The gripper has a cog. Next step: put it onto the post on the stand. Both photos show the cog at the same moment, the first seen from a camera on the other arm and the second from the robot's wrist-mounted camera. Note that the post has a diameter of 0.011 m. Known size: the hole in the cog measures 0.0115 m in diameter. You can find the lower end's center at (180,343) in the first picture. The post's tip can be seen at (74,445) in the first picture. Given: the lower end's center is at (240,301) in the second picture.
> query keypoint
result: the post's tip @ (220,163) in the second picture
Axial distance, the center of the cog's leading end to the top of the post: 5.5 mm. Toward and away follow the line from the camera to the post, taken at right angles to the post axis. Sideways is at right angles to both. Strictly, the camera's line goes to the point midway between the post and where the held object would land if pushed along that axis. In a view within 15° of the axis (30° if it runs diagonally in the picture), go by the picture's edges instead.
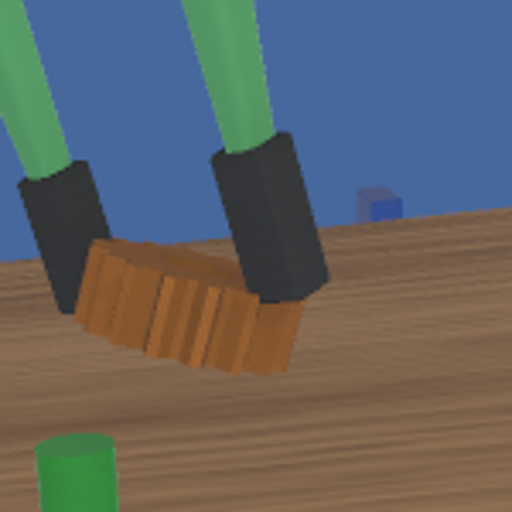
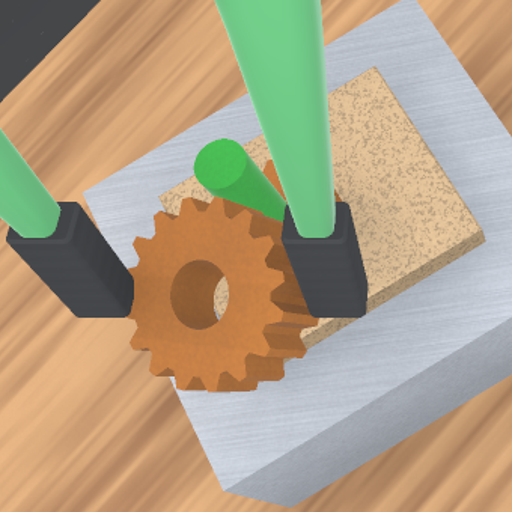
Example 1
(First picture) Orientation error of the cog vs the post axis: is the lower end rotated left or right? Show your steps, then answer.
Lower end at (180,343)
10 mm back along its center line: (197,275)
If it were straight, that would be at (176,275)
The difference has a component of 21.0 px right
At about 6.93 px/mm, that's 21.0 / 6.93 = 3.0 mm
Its upper end leans asin(3.0 / 10) = 17° that way, so its lower end points left
Answer: left
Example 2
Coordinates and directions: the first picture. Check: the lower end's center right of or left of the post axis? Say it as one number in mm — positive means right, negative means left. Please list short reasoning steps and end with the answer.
Lower end at (180,343), post at (74,445)
Gap along the axis ≈ 5.5 mm
Pushed straight on, it lands at (182,379)
Its miss has a component of 111.2 px right
Scale that way ≈ 7.03 px/mm
Offset = 111.2 / 7.03 = 15.8 mm
Answer: 15.8
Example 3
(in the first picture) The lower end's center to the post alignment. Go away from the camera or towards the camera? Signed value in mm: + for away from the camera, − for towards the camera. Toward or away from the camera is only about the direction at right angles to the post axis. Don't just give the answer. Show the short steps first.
The first picture: lower end at (180,343), post at (74,445)
The second picture: lower end at (240,301), post at (220,163)
Let g be the gap along the axis, d the offset away from the first picture's camera, and s the offset to the right in the first picture
s ≈ 15.8 mm
In the first picture it looks 13.4 mm out along the axis: 0.96 g + 0.29 d - 0.01 s = 13.4
In the second picture it looks -19.3 mm out along the axis: 0.64 g - 0.76 d - 0.06 s = -19.3
Solving: g = 5.4 mm, d = 28.7 mm
Answer: -28.7
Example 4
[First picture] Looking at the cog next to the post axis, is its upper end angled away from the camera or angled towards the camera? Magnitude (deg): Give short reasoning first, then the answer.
If it were straight, the cog would be seen about 76° from end-on
It's seen about 80° from end-on
Its upper end leans 80 - 76 = 4° away from the camera, so its lower end points towards the camera
Answer: 4° away
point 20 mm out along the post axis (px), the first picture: (63,299)
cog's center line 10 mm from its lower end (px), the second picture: (204,295)
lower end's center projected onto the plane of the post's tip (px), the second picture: (253,311)
